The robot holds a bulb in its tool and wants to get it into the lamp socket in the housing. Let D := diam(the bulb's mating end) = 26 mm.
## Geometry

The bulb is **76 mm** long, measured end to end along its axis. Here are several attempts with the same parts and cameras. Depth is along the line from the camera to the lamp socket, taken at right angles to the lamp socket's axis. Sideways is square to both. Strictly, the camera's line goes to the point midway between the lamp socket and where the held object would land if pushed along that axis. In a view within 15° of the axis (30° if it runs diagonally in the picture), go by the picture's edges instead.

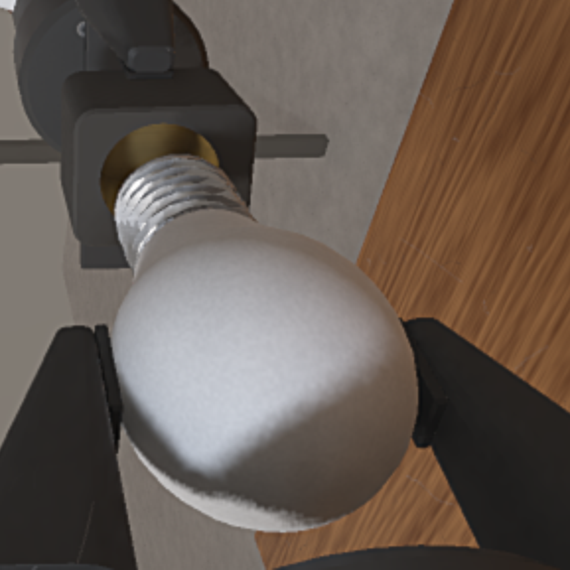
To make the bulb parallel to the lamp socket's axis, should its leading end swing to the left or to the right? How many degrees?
0°
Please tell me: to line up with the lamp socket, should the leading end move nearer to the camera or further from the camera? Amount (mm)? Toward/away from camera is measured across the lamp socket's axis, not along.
0.0 mm
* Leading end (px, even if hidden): (173, 207)
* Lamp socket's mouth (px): (159, 179)
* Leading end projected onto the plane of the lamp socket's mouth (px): (159, 179)

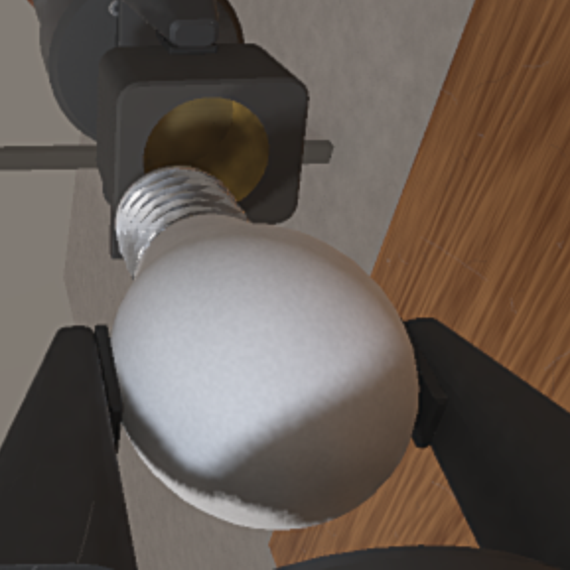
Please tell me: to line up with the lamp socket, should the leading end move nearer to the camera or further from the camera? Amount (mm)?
5.9 mm nearer
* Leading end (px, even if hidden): (173, 219)
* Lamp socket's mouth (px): (205, 156)
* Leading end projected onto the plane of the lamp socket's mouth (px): (166, 204)

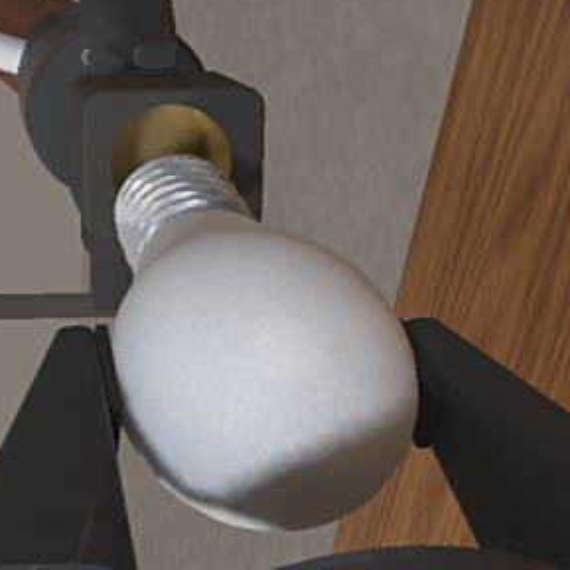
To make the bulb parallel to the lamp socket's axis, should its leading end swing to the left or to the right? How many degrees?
0°
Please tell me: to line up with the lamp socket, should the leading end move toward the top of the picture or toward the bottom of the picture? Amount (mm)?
6.1 mm up
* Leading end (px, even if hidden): (173, 207)
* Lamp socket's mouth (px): (170, 164)
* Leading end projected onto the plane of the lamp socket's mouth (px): (159, 190)

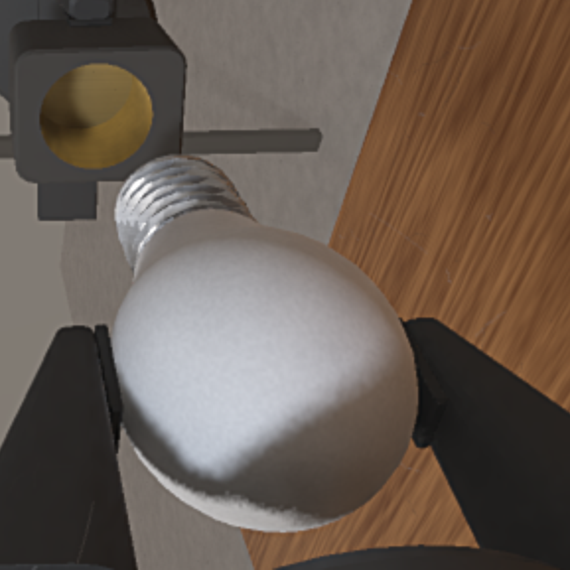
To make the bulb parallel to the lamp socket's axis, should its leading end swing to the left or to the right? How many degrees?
0°
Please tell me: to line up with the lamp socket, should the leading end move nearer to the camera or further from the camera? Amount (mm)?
13.4 mm nearer
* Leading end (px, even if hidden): (173, 207)
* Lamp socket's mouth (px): (95, 117)
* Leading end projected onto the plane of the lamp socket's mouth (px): (145, 151)
